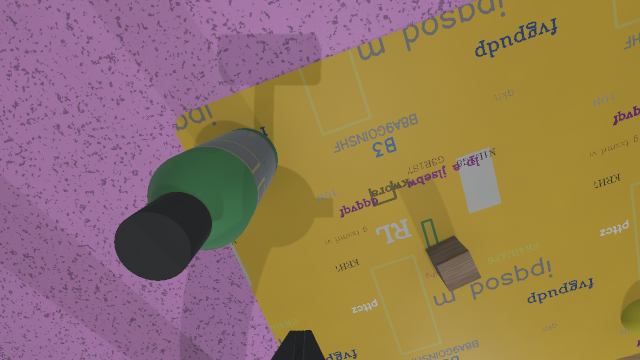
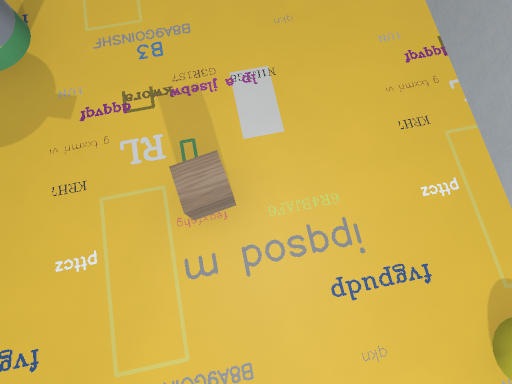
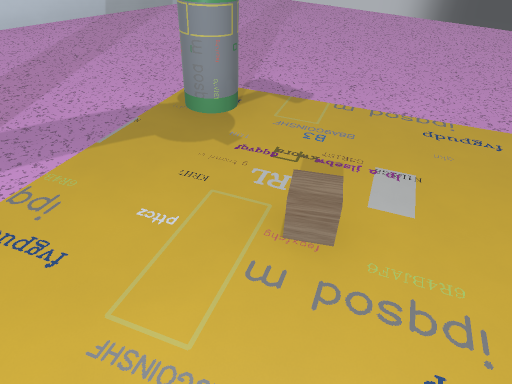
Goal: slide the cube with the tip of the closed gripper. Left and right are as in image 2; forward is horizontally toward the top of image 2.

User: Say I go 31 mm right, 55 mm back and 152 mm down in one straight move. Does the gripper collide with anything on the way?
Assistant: Yes.
